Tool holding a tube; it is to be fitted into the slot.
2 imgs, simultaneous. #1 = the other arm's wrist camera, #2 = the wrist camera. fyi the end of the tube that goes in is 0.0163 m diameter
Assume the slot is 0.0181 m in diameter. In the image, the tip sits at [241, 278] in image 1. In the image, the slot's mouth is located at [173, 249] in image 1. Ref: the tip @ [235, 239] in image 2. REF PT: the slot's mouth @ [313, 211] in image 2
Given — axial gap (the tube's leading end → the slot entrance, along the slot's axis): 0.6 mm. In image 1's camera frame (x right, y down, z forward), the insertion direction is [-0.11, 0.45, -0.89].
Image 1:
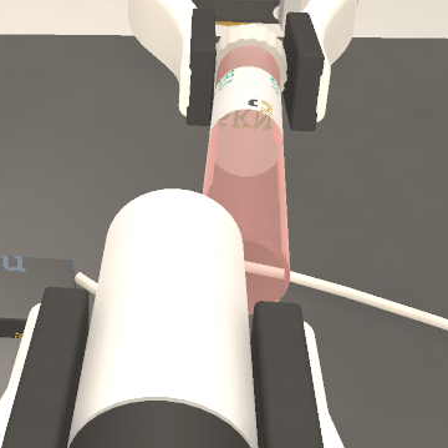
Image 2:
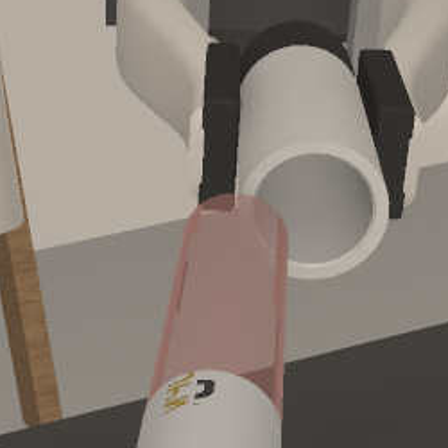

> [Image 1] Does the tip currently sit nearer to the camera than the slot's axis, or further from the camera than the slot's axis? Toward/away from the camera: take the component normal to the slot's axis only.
Further

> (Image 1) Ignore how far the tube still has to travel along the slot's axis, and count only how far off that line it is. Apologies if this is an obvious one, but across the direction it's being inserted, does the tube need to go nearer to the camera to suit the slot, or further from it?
nearer

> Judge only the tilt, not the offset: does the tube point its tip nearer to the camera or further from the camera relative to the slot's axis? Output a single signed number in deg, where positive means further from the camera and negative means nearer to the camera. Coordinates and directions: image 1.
0

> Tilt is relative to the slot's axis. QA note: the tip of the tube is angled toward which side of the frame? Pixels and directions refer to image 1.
Left
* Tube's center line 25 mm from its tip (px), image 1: [243, 207]
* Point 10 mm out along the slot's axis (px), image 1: [175, 220]
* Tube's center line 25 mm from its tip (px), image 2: [226, 313]
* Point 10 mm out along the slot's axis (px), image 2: [317, 238]
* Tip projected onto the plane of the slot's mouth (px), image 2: [235, 238]
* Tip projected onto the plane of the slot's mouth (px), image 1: [241, 279]

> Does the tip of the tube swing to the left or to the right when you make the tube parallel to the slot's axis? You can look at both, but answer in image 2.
Left
